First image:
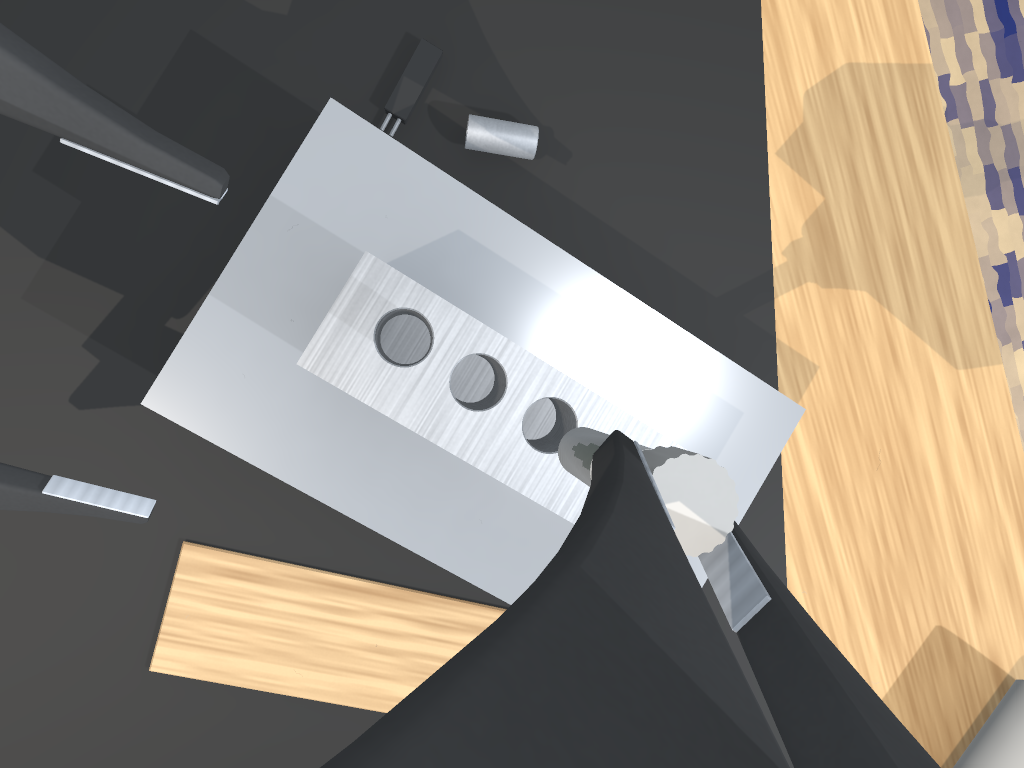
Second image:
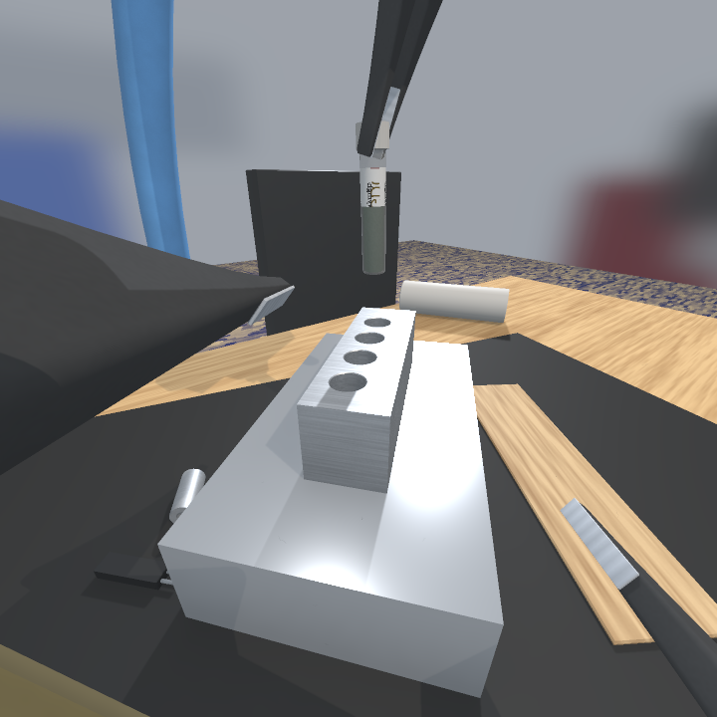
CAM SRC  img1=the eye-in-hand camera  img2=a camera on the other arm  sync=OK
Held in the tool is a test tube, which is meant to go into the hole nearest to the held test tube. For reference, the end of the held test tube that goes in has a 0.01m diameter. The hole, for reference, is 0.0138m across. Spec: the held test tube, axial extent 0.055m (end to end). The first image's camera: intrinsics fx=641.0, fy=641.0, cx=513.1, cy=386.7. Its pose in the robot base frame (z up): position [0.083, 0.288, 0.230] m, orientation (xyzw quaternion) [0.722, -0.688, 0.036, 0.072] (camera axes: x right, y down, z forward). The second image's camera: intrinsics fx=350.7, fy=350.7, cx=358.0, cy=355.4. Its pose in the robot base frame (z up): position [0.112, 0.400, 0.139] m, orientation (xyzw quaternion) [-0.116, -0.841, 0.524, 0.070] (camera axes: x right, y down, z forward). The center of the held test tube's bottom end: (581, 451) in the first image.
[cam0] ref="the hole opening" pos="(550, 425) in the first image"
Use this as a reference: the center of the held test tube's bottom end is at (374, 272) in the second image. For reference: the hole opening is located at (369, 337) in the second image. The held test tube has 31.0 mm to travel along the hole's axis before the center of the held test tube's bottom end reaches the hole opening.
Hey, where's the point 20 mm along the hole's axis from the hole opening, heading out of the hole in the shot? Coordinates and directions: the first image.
(569, 435)
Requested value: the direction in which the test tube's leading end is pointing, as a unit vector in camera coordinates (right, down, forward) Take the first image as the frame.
[-0.13, -0.02, 0.99]
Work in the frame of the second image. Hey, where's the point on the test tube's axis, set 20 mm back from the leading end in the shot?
(373, 223)
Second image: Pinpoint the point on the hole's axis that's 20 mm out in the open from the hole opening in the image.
(370, 296)
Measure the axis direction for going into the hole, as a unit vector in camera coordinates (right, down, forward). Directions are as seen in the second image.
[0.00, 0.90, 0.44]
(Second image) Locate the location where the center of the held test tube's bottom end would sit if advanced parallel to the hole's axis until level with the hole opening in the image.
(373, 337)
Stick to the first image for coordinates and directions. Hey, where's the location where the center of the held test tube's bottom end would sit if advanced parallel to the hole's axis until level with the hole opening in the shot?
(549, 432)
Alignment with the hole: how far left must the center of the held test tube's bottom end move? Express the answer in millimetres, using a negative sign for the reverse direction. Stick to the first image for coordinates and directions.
0
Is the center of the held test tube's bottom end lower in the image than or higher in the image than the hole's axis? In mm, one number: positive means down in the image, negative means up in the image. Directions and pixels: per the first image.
2
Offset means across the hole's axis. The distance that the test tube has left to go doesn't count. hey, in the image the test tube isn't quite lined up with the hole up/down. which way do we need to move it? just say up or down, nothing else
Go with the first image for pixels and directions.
up
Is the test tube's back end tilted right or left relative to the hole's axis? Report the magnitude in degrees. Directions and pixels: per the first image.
1° left
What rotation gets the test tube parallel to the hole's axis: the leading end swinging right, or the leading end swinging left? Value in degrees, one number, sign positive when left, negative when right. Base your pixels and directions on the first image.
1
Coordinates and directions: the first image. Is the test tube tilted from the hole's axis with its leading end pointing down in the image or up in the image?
down
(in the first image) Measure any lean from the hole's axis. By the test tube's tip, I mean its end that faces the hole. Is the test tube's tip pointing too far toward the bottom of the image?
Yes
